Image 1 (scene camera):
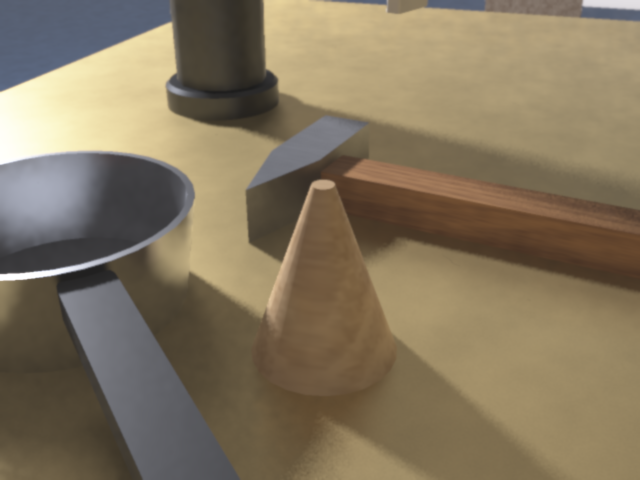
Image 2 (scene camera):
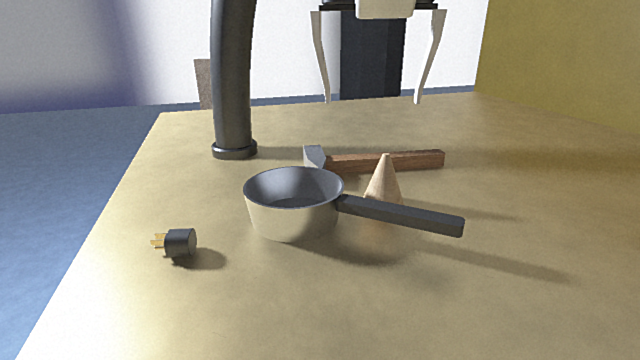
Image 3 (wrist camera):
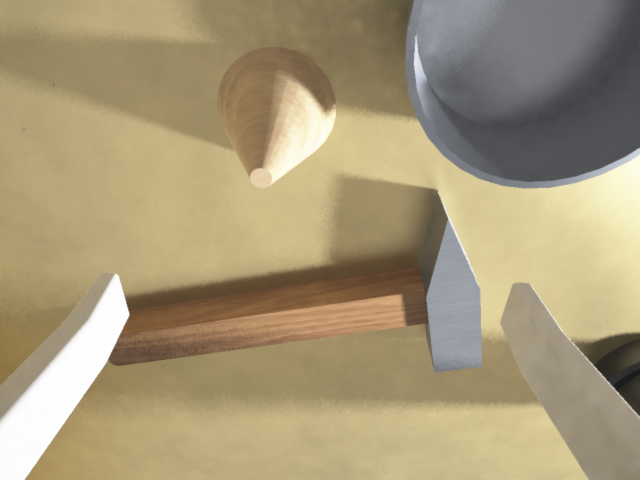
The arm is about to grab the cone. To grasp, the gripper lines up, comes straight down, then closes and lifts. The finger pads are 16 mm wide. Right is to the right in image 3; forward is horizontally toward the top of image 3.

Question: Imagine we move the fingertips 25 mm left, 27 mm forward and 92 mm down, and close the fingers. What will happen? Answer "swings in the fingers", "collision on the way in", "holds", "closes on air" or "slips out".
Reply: closes on air

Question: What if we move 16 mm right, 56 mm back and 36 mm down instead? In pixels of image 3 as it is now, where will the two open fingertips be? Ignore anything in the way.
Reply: (225, 339) and (486, 345)

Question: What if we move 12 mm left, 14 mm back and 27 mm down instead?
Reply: (126, 273) and (438, 280)
